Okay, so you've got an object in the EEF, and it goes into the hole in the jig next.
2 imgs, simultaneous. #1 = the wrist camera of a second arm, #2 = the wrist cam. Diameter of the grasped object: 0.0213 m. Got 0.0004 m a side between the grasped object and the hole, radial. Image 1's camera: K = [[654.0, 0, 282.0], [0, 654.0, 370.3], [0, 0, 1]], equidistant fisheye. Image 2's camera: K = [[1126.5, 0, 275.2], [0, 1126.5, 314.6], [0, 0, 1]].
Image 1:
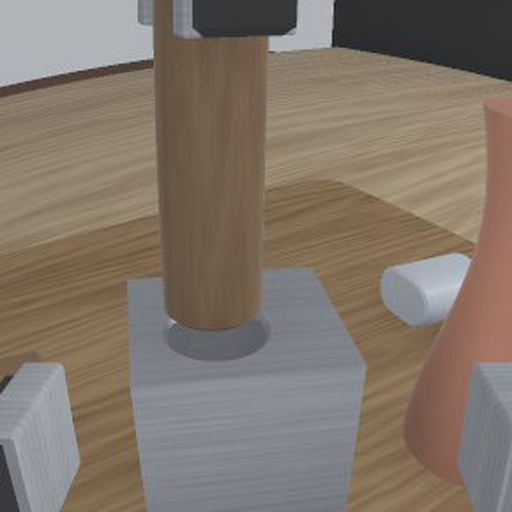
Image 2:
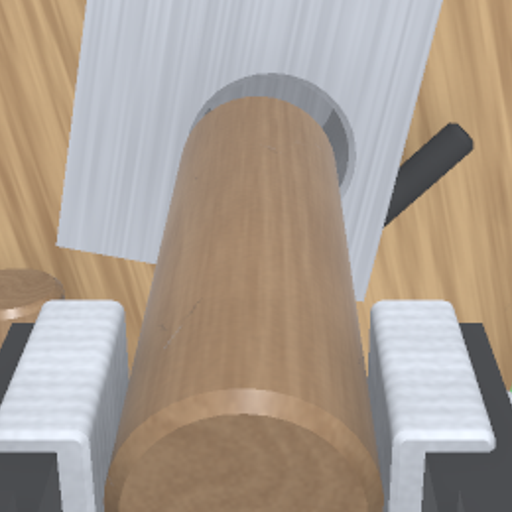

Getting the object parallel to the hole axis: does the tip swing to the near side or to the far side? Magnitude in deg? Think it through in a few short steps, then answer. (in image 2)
Tip at [258, 169]
50 mm back along its center line: [250, 340]
If it were straight, that would be at [251, 338]
The difference has a component of 1.3 px to the far side
At about 9.07 px/mm, that's 1.3 / 9.07 = 0.1 mm
Its back end leans asin(0.1 / 50) = 0° that way
Answer: 0 degrees
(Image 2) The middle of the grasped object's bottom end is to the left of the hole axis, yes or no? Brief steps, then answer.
Tip at [258, 169], hole at [271, 157]
Gap along the axis ≈ 4.6 mm
Pushed straight in, it lands at [258, 158]
Its miss has a component of 12.7 px left
Scale that way ≈ 7.1 px/mm
Offset = 12.7 / 7.1 = 1.8 mm
Answer: yes
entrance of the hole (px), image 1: [216, 330]
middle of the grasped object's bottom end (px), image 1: [213, 308]
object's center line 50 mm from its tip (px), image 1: [210, 78]
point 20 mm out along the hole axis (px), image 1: [215, 247]
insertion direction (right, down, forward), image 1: [-0.04, 0.82, 0.58]
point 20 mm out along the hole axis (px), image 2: [270, 208]
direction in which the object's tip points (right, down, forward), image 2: [0.00, -0.45, 0.89]
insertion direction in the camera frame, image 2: [0.00, -0.45, 0.89]
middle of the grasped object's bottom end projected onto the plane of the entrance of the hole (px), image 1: [213, 326]
